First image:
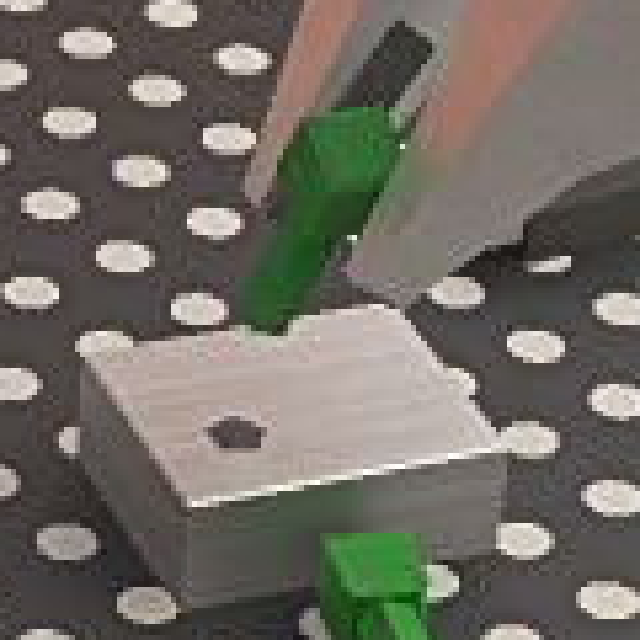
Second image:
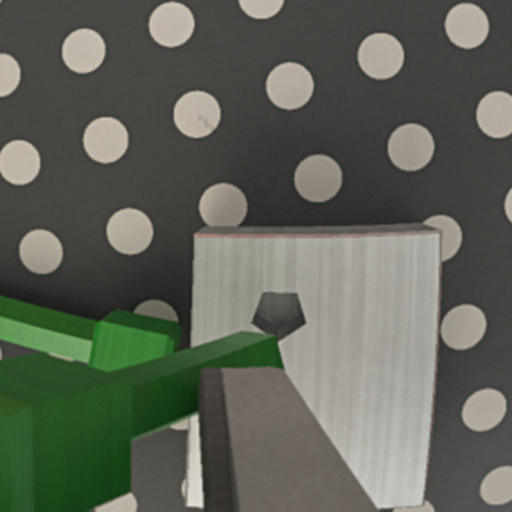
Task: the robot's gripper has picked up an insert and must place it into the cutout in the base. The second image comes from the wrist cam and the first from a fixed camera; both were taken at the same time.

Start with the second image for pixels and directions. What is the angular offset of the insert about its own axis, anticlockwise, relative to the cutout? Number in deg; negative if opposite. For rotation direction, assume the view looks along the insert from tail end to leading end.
0.5

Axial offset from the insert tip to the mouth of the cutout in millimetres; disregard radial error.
18.1 mm

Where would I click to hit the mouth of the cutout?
(279, 314)

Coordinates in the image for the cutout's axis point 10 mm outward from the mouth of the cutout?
(278, 330)

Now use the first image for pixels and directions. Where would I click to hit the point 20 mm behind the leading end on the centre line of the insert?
(315, 225)

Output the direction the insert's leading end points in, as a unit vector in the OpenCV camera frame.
[-0.25, 0.36, 0.90]

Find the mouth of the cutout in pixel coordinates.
(236, 434)

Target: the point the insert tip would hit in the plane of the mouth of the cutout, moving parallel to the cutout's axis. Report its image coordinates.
(254, 442)

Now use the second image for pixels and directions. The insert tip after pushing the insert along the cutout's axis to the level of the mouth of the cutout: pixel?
(262, 324)

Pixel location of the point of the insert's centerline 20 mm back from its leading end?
(137, 403)

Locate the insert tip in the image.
(258, 357)

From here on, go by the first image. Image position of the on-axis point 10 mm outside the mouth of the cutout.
(243, 363)

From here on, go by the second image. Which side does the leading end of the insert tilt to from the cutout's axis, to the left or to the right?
Right

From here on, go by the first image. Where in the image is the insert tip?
(266, 312)

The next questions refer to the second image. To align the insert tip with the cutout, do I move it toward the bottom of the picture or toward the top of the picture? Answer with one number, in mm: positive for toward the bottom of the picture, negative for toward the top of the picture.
-1.3

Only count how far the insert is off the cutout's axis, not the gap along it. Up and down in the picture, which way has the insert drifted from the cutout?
Down
